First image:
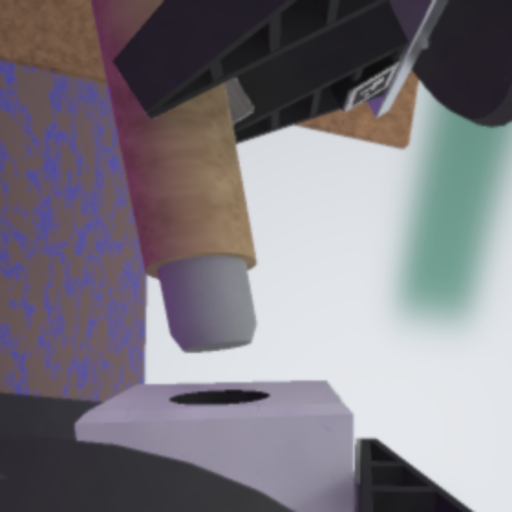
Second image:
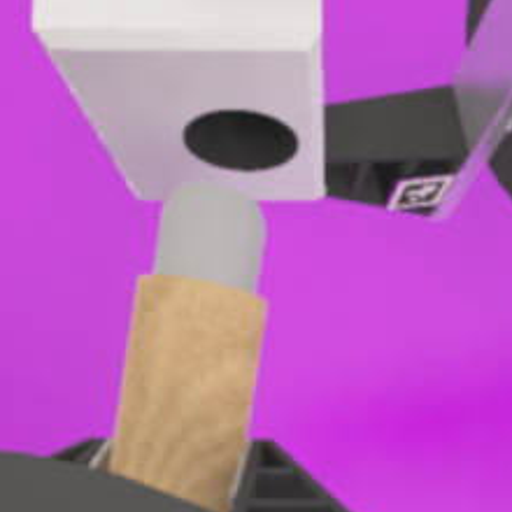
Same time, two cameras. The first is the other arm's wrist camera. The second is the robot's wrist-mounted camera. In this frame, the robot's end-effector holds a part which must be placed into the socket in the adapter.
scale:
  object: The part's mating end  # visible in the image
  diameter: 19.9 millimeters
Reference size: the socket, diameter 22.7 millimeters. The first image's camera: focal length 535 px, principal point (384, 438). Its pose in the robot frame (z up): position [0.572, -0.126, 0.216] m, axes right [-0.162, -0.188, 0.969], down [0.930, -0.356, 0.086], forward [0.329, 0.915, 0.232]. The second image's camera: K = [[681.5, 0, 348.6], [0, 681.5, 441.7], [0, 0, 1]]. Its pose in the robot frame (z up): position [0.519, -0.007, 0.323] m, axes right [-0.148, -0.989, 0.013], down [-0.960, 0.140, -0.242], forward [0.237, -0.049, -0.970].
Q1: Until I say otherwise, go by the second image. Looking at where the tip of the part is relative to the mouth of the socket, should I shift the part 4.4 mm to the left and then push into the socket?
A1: Not yet. That move goes the wrong way. Swing the part's back end 8 degrees to the right and 9 degrees nearer to the camera, pivoting on its tip. Move the part 4.4 mm to the right. Then push it straight in.
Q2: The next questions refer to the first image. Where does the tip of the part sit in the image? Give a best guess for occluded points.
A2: (217, 347)
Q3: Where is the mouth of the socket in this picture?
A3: (220, 396)
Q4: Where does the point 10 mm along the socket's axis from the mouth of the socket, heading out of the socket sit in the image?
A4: (217, 353)
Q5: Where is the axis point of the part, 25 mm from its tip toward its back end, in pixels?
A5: (197, 239)
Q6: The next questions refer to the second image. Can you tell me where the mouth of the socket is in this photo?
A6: (241, 143)
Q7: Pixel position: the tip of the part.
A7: (218, 198)
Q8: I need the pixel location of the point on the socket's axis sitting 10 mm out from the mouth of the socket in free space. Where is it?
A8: (241, 191)
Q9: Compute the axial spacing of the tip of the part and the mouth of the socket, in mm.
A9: 11.2 mm
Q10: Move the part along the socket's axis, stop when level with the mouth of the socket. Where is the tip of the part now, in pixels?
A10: (218, 143)
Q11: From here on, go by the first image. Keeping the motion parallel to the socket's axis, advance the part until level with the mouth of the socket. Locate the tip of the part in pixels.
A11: (221, 394)
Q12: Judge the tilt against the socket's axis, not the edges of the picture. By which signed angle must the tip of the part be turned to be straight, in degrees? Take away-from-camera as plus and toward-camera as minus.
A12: +10°
